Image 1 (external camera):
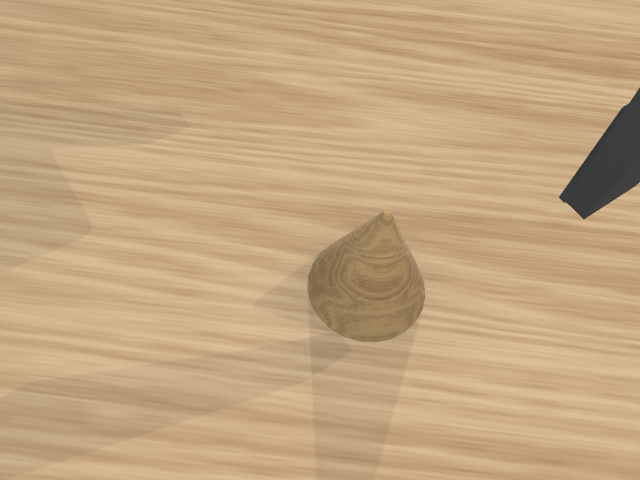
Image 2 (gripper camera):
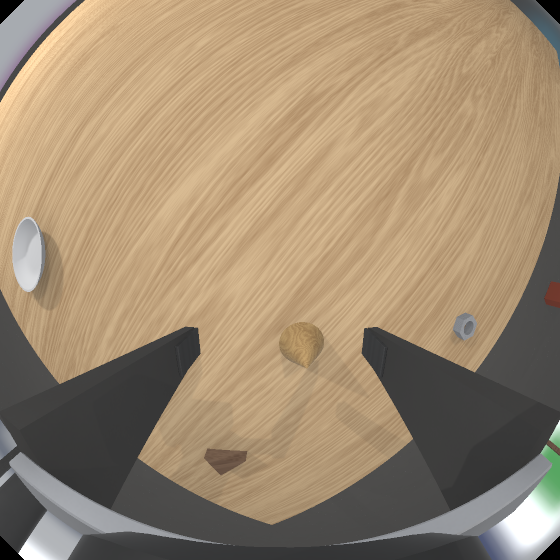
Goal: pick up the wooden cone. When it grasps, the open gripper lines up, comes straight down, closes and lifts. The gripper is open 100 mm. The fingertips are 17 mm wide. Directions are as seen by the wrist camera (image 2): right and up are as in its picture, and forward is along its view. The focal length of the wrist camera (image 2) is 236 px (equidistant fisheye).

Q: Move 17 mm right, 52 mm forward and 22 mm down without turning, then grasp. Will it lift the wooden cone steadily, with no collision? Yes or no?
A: Yes

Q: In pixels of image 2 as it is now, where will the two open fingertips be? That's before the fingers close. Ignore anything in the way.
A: (240, 351) and (359, 349)

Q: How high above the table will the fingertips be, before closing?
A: 26 mm

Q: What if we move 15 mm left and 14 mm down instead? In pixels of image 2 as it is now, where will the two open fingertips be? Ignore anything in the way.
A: (180, 359) and (339, 363)

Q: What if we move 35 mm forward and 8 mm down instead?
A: (215, 340) and (346, 340)

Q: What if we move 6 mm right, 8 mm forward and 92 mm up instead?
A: (214, 195) and (366, 197)

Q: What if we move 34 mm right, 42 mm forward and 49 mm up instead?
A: (259, 264) and (384, 265)

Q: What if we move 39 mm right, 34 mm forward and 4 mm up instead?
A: (265, 325) and (393, 322)

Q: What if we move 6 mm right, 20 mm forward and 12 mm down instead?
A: (218, 349) and (360, 349)

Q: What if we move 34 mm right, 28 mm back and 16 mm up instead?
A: (247, 324) and (435, 318)

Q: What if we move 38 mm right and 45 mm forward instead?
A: (265, 327) and (386, 324)
